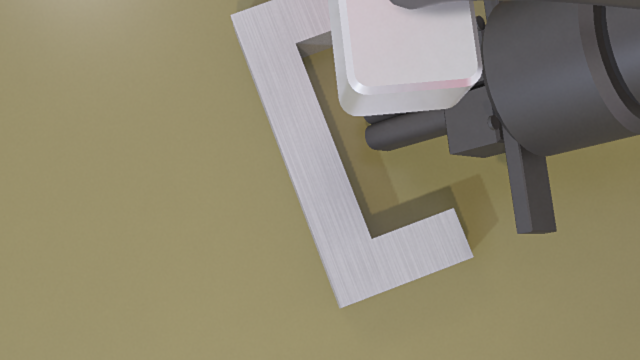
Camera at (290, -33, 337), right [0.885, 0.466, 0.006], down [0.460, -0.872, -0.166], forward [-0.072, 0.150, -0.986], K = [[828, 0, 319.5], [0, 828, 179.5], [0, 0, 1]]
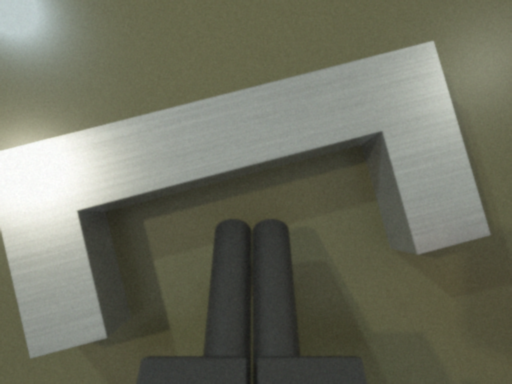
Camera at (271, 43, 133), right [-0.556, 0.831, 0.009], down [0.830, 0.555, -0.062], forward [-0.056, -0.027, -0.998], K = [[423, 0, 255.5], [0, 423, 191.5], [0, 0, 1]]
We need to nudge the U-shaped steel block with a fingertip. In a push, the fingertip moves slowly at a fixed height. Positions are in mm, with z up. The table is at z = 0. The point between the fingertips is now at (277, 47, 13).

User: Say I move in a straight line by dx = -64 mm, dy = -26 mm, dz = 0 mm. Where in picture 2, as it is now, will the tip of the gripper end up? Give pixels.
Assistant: (300, 9)

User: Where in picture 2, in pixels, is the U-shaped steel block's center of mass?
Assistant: (232, 172)

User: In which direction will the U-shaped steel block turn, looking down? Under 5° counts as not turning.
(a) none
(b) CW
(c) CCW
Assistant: c

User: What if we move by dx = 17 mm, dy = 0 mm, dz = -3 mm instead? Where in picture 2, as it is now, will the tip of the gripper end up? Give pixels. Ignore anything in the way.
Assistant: (219, 289)
